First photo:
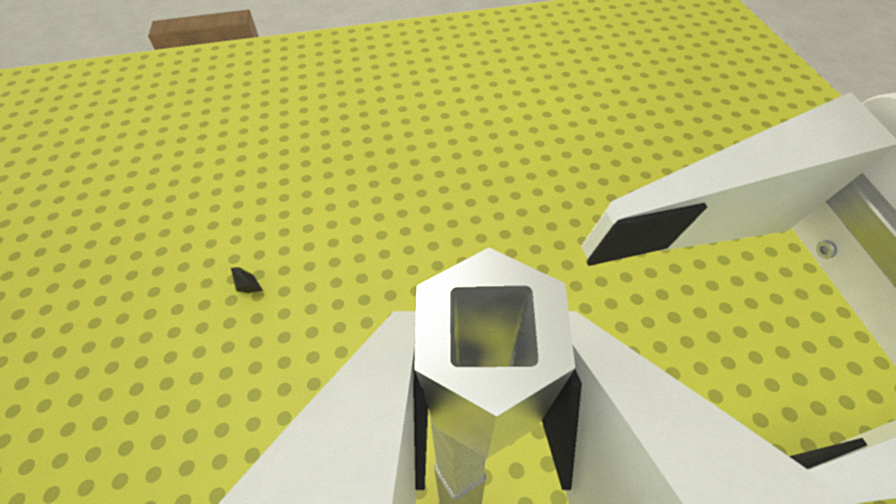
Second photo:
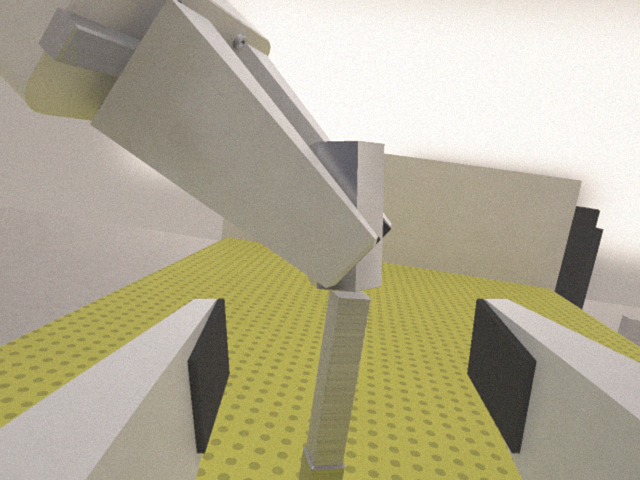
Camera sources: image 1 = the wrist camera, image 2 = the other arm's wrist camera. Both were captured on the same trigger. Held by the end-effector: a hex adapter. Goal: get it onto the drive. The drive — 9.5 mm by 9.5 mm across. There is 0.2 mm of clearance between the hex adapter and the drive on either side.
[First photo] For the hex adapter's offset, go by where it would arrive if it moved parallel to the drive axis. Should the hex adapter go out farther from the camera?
Yes

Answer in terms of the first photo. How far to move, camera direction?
1 mm away from the camera.

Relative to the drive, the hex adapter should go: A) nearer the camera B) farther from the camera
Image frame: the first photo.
B

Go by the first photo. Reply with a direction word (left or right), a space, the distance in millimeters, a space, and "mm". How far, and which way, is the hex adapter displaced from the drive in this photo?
right 5 mm

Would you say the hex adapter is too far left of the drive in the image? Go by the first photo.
No

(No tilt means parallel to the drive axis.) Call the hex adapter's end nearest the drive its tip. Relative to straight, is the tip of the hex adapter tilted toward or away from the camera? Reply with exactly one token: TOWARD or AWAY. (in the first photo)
AWAY

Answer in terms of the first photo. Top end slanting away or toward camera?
toward

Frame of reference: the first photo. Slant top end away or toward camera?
away

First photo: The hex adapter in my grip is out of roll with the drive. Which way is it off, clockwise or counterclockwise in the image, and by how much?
Clockwise, by 33°.
